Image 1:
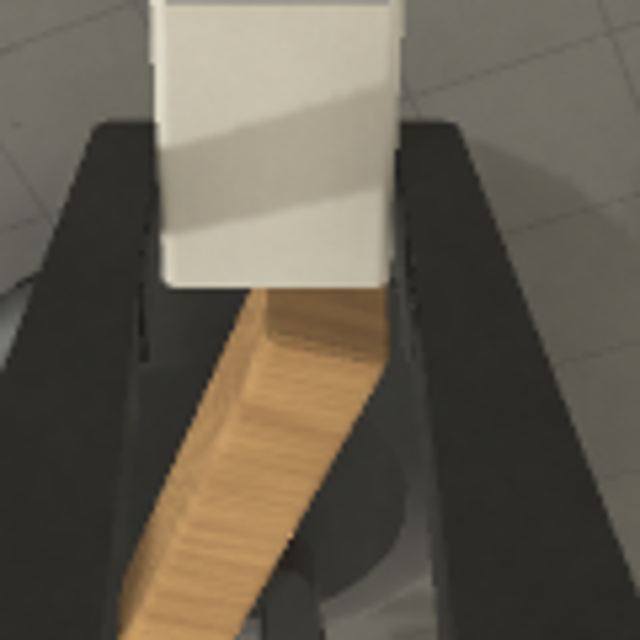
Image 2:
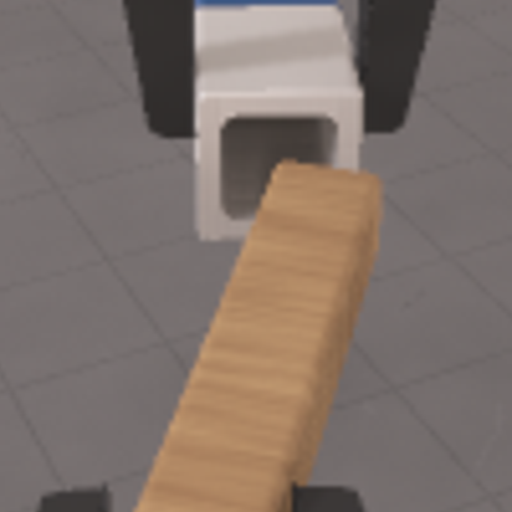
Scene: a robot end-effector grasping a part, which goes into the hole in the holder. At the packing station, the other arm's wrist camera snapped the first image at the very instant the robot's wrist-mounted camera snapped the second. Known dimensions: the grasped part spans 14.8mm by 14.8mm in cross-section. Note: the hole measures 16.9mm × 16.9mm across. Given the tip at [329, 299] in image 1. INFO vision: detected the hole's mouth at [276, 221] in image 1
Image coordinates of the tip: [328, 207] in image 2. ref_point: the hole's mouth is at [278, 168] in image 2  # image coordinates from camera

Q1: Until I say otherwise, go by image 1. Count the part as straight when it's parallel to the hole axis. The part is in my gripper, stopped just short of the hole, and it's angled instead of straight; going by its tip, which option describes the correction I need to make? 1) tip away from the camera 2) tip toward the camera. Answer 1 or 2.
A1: 1

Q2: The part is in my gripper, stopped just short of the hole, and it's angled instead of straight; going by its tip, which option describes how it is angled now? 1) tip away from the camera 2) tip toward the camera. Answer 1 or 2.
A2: 2

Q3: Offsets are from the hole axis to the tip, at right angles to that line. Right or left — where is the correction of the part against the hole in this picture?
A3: Left

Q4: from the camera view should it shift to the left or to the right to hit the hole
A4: to the left

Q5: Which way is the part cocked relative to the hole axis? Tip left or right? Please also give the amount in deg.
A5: right, 17°
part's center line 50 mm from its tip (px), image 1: [214, 532]
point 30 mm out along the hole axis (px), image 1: [275, 422]
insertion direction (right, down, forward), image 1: [0.00, -0.88, -0.47]
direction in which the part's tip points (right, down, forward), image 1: [0.29, -0.75, -0.59]
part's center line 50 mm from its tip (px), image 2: [235, 470]
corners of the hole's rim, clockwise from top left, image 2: [220, 115], [339, 113], [334, 219], [220, 221]
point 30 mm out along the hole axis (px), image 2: [293, 274]
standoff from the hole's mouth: 11 mm
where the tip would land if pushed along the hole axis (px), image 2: [321, 170]
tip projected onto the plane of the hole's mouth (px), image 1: [331, 219]
